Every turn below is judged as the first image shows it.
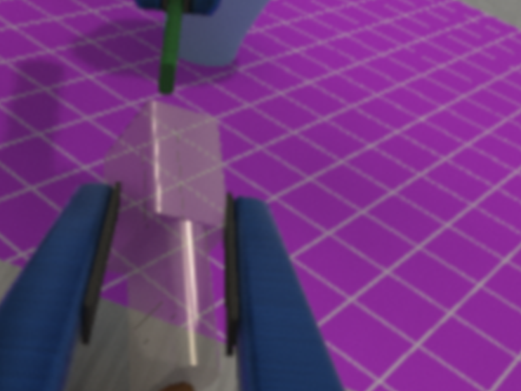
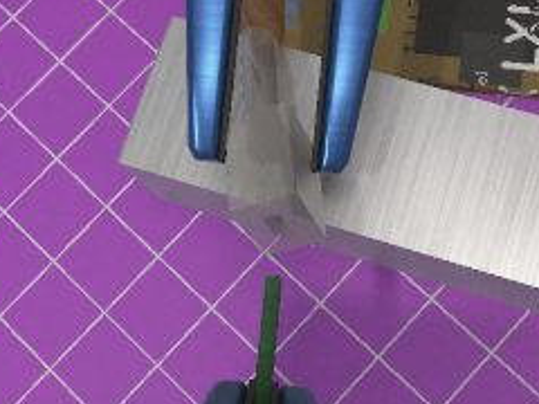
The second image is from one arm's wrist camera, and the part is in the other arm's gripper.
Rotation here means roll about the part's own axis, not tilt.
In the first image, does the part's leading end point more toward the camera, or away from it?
Away
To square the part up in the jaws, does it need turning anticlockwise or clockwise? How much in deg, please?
Anticlockwise, 25 deg
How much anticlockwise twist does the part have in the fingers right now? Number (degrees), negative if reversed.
-25
